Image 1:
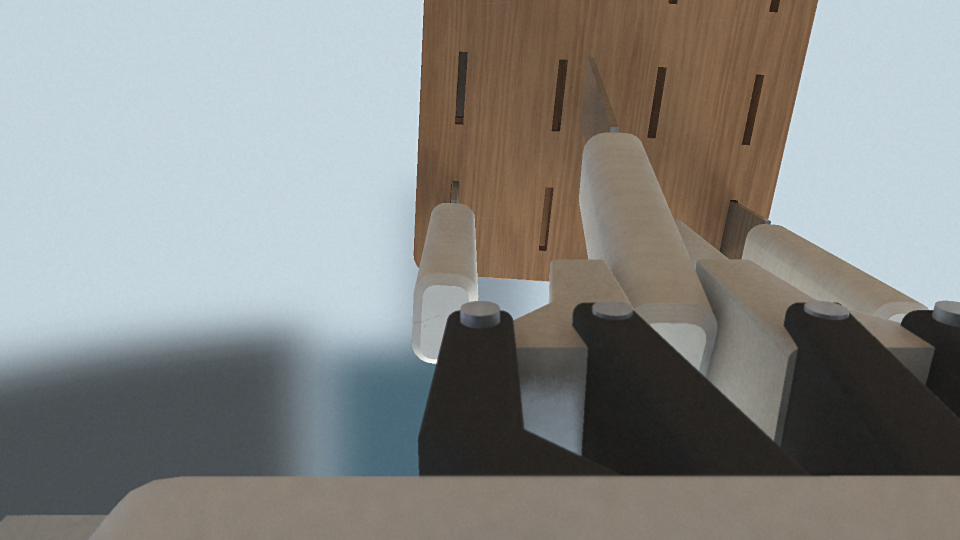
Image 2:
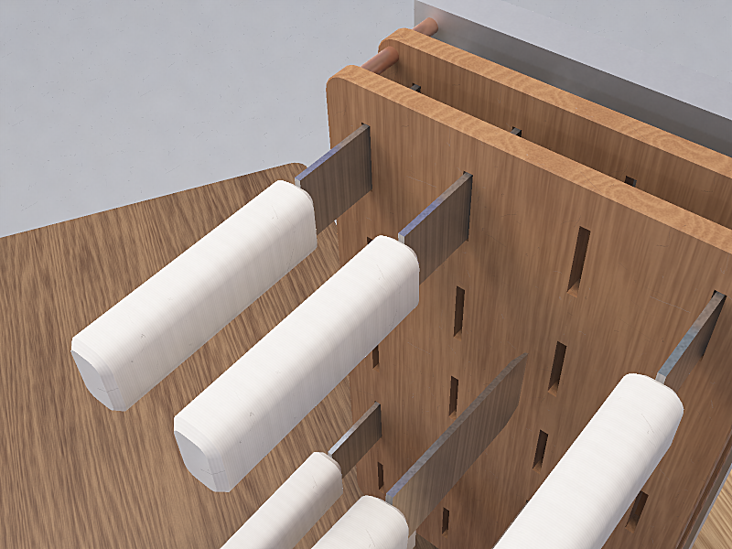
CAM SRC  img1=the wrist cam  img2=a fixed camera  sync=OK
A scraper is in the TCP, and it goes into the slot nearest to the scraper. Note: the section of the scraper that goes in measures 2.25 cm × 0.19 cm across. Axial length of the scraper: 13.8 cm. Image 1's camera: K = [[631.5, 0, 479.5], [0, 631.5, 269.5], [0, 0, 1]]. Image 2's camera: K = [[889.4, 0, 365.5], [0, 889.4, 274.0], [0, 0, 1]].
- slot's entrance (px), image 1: (559, 96)
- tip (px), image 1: (585, 86)
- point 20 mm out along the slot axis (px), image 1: (568, 100)
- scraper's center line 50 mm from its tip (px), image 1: (601, 143)
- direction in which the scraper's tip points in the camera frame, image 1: [0.06, -0.54, 0.84]
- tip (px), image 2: (521, 379)
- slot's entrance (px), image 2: (556, 369)
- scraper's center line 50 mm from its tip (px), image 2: (428, 482)
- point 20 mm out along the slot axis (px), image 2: (517, 417)
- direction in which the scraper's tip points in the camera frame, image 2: [0.58, -0.42, 0.70]
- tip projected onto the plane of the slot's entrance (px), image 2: (532, 366)
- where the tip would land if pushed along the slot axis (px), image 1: (582, 85)
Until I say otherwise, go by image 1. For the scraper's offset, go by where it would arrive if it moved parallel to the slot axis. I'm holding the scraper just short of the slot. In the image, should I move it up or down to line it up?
down
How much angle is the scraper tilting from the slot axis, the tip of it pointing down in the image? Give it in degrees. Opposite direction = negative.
-14
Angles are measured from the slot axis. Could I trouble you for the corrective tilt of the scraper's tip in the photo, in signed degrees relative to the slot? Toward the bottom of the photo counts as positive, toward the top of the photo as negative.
+14°
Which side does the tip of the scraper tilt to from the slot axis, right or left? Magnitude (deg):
right, 4°
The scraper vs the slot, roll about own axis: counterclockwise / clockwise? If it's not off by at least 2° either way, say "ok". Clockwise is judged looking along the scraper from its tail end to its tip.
counterclockwise
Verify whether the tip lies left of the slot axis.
no
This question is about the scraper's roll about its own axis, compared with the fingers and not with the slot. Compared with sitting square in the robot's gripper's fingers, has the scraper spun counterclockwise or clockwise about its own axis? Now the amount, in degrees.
0°
